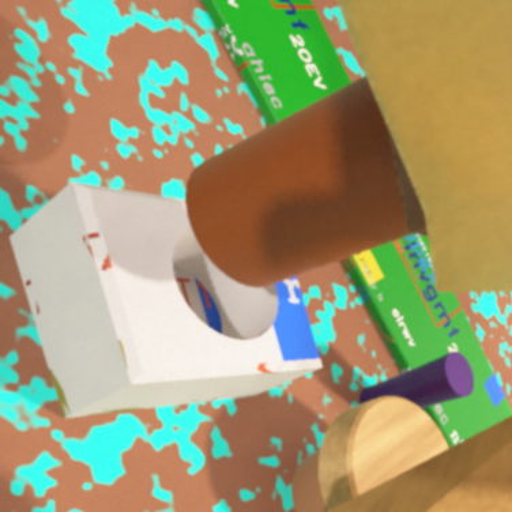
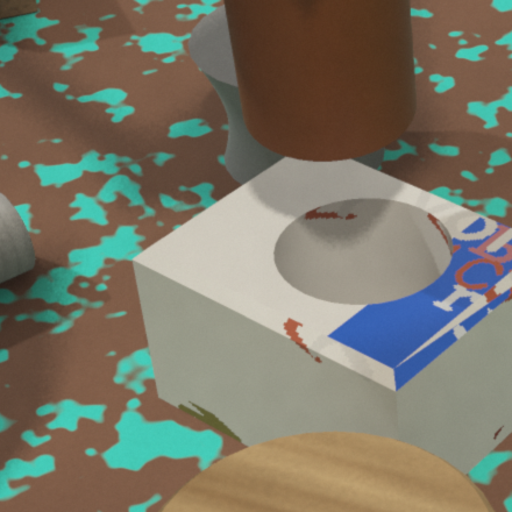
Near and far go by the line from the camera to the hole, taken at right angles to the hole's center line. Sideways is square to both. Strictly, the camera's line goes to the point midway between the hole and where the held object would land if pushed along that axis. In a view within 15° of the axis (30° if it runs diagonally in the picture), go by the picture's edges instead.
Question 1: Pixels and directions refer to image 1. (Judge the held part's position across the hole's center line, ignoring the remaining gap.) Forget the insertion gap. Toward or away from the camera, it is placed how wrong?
Too much toward the camera
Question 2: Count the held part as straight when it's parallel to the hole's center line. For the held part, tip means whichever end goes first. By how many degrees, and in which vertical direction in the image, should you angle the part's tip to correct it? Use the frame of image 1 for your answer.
6° down
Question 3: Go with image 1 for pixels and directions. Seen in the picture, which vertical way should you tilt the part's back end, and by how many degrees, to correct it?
Up, 6°
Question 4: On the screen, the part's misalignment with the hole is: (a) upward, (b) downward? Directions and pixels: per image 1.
(a) upward
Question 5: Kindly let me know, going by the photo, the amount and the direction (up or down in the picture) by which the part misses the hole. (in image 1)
Up, 8 mm
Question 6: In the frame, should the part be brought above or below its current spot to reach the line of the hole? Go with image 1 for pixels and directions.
Below
